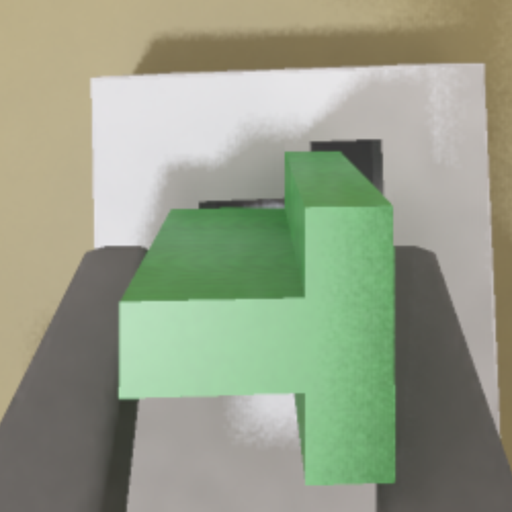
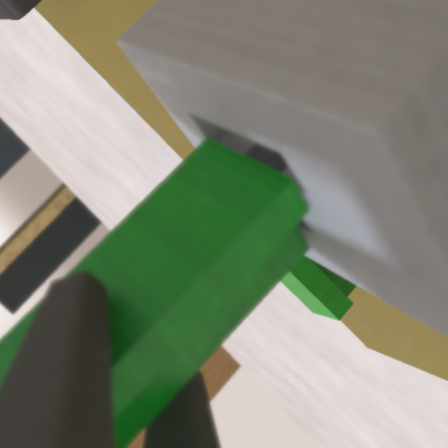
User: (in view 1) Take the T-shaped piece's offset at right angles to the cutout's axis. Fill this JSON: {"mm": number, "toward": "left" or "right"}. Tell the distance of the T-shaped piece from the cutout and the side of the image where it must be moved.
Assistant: {"mm": 4, "toward": "right"}

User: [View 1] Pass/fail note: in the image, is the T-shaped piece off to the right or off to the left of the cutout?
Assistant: Off to the left

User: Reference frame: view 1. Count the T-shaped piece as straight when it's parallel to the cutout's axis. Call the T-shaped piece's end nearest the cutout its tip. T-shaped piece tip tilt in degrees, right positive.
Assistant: -3

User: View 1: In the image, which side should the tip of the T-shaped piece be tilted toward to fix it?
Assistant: Right

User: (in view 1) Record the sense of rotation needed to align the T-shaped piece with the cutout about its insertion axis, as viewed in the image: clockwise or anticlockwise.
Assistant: anticlockwise

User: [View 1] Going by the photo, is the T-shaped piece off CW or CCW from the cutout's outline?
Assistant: It's off 2° CW.

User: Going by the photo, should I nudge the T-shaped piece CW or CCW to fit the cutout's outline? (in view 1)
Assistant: Nudge it 2° CCW.
